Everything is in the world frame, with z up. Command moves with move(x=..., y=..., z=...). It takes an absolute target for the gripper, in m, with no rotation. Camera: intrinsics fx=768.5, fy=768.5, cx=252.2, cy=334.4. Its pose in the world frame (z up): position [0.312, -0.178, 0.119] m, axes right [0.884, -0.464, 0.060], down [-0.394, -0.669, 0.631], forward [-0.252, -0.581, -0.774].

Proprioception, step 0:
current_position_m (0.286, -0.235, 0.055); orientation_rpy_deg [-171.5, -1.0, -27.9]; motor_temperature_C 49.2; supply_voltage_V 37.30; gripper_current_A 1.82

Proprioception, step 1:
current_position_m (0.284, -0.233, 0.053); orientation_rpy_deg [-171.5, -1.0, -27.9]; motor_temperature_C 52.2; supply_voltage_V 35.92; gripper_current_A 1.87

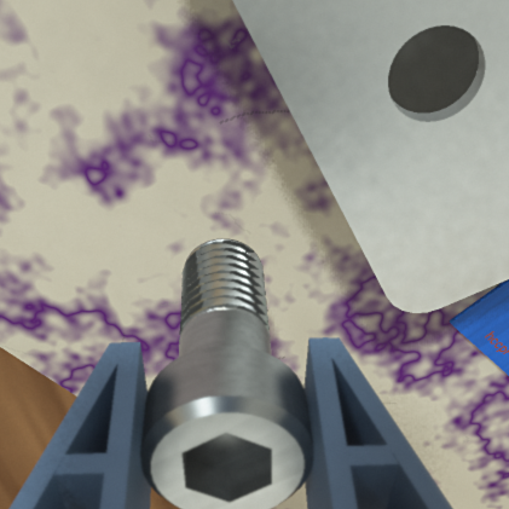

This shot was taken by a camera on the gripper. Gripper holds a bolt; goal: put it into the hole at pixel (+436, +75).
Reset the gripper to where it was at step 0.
move(x=0.286, y=-0.235, z=0.055)
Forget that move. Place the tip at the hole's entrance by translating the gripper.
move(x=0.321, y=-0.222, z=0.050)
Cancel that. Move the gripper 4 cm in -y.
move(x=0.284, y=-0.273, z=0.053)
